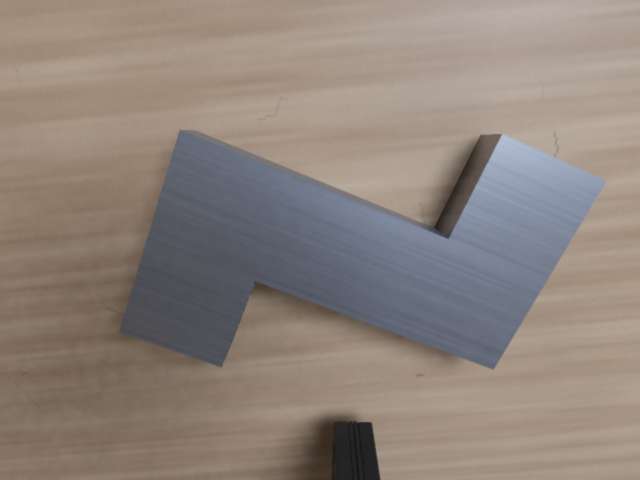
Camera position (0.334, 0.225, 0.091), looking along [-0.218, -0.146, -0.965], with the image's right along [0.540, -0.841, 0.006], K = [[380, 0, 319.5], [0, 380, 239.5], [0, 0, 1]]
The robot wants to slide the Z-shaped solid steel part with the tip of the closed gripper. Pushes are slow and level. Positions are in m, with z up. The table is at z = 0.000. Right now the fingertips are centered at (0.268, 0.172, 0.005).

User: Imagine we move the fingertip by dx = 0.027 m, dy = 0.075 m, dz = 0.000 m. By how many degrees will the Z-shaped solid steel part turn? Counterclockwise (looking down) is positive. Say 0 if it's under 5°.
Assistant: -36

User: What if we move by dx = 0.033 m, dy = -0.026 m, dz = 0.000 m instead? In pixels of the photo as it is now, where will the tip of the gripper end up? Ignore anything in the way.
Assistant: (499, 405)
